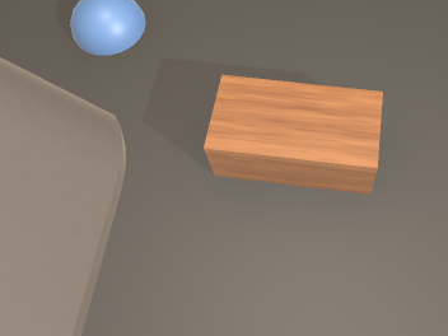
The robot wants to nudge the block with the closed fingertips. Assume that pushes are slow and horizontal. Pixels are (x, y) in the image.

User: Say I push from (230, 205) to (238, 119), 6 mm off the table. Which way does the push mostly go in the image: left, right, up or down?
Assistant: up

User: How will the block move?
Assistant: It slides, and turns clockwise by about 40° (seen from above).
